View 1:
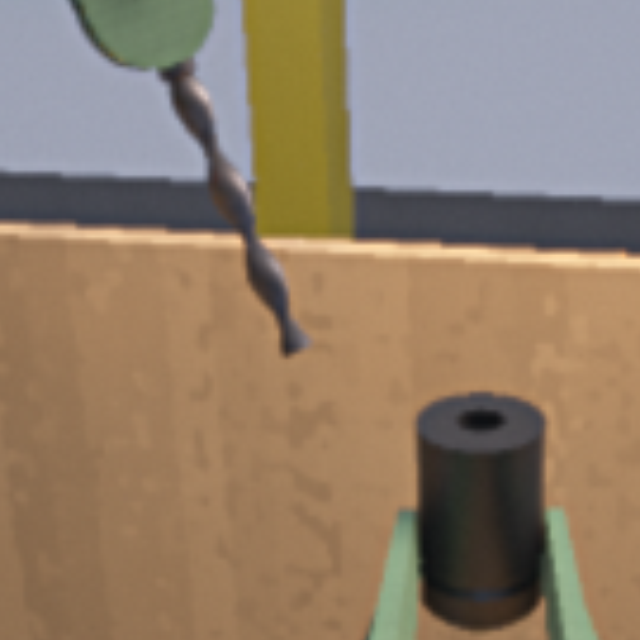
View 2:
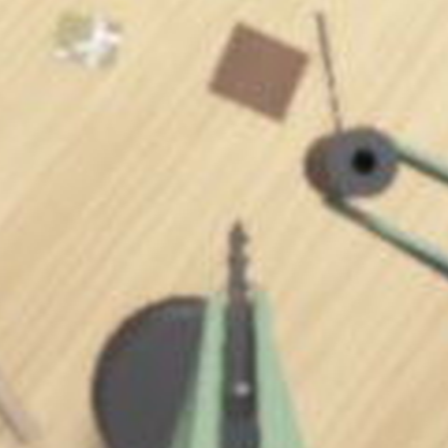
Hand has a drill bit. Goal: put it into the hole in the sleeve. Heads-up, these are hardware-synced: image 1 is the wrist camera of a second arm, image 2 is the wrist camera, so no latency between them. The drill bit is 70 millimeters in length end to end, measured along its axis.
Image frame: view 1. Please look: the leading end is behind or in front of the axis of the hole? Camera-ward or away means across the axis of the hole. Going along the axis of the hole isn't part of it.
Behind
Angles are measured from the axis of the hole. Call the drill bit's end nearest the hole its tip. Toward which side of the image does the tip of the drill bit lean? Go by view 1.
Right
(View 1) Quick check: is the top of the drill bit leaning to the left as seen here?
Yes.
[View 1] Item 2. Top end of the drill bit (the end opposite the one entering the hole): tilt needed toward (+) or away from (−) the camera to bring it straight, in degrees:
2°
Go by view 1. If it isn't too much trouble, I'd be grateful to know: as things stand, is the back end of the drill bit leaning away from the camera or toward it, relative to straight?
Away
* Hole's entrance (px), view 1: [480, 420]
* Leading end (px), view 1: [297, 350]
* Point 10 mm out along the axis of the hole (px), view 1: [480, 343]
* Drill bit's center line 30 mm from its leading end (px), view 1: [208, 142]
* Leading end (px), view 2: [239, 229]
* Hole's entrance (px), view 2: [364, 162]
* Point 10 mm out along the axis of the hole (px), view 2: [379, 160]
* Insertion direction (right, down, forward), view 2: [-0.20, 0.09, 0.98]
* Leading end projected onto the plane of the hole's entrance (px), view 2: [238, 229]
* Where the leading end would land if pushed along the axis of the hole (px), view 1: [298, 361]
